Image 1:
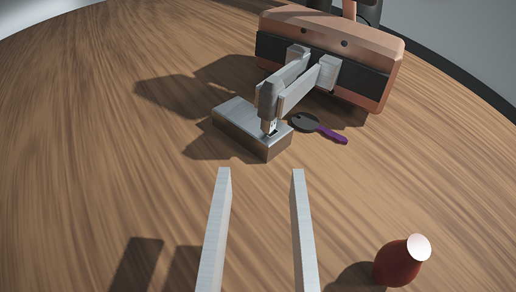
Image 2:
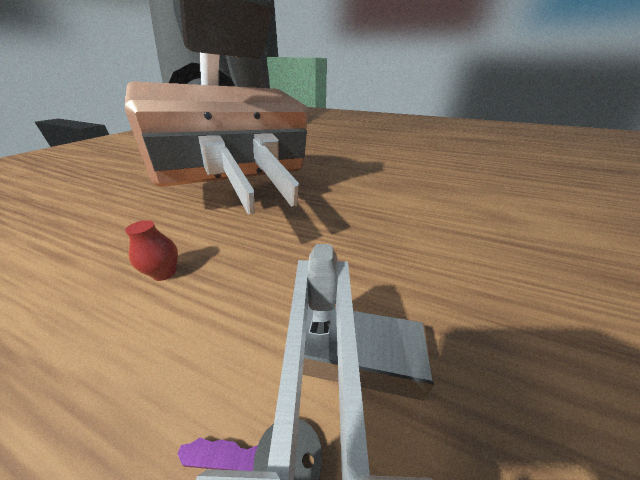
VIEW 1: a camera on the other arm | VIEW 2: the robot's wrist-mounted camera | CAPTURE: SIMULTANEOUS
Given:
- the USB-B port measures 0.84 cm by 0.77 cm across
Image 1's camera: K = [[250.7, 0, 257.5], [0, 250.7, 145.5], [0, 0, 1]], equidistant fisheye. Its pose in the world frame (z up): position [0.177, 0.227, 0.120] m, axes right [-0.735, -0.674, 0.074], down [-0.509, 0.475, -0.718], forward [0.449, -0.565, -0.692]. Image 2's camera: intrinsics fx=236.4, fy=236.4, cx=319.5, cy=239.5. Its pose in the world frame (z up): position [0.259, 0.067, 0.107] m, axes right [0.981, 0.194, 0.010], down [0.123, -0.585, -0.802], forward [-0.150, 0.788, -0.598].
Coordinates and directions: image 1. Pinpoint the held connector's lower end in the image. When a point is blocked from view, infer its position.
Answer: x=267, y=129
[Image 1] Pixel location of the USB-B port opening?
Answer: x=269, y=131
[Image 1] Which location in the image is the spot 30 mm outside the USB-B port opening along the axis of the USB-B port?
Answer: x=275, y=91
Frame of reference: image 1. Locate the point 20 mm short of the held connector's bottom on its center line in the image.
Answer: x=270, y=102
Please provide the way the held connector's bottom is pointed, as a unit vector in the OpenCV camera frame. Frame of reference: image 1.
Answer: [-0.07, 0.72, 0.69]
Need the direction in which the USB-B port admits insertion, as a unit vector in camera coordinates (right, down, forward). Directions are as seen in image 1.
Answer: [-0.07, 0.72, 0.69]
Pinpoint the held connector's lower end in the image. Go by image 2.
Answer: x=321, y=314
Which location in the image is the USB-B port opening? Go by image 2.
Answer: x=320, y=325
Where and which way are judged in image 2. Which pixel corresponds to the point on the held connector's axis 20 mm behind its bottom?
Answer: x=322, y=282
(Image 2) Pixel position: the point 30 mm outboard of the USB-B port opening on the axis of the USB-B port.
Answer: x=321, y=276
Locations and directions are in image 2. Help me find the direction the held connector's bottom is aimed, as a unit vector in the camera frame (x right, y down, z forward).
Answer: [-0.01, 0.80, 0.60]
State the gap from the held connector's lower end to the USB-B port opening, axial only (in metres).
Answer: 0.0035
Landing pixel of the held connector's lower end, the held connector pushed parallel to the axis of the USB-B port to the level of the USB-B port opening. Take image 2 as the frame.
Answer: x=321, y=319
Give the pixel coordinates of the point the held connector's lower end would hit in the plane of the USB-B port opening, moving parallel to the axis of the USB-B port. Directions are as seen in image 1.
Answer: x=266, y=133
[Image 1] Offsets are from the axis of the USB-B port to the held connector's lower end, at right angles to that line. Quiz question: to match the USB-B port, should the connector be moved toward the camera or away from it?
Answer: Away from it
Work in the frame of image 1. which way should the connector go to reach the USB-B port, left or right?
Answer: right
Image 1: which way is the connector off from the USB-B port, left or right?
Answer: left
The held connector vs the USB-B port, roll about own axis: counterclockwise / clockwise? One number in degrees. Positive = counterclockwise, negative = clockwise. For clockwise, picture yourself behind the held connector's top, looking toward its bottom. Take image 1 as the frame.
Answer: 9.7
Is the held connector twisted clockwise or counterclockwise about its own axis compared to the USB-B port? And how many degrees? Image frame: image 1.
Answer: 9.7° counterclockwise
